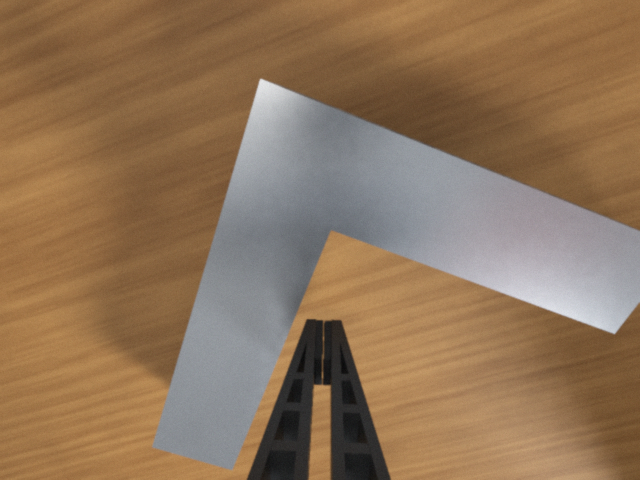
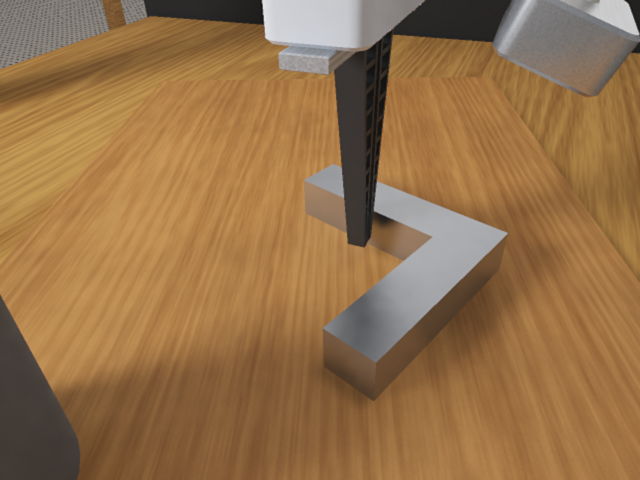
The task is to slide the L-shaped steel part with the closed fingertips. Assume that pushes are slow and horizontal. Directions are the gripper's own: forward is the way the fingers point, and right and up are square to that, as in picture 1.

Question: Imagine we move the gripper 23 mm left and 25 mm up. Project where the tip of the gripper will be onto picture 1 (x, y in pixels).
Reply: [250, 259]

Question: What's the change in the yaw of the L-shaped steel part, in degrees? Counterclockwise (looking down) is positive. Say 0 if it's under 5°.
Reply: -20
